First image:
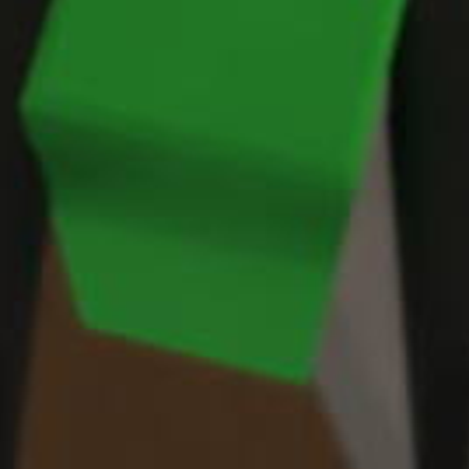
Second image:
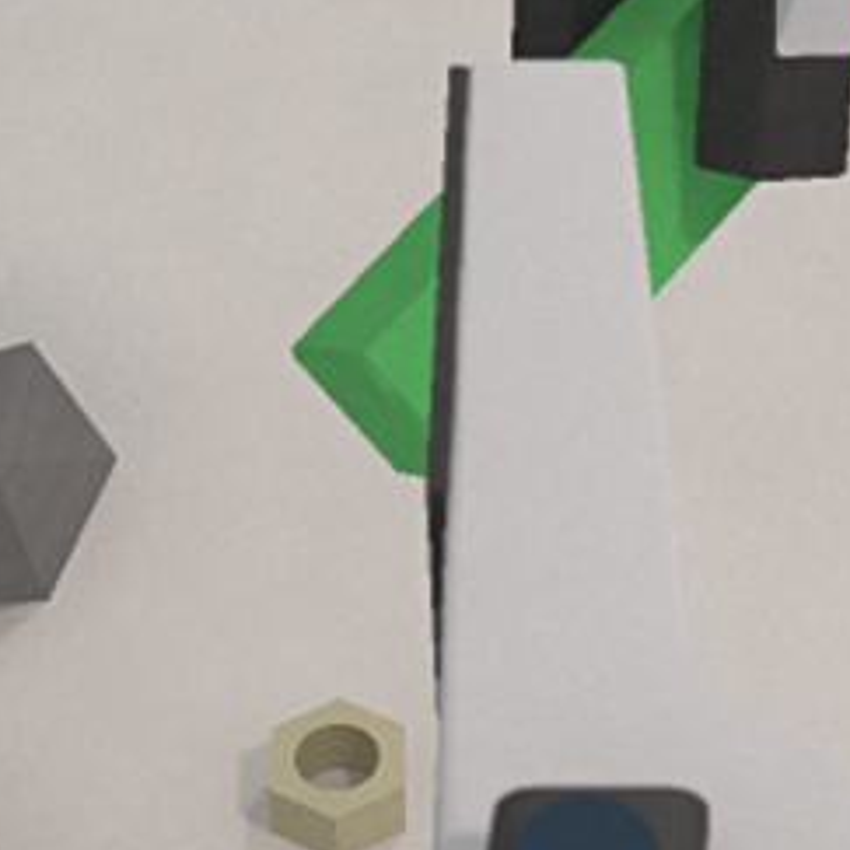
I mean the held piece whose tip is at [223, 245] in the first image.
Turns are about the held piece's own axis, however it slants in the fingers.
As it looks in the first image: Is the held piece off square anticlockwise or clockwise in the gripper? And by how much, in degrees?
14 deg clockwise

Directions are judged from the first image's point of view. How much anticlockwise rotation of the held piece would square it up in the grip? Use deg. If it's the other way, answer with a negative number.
14
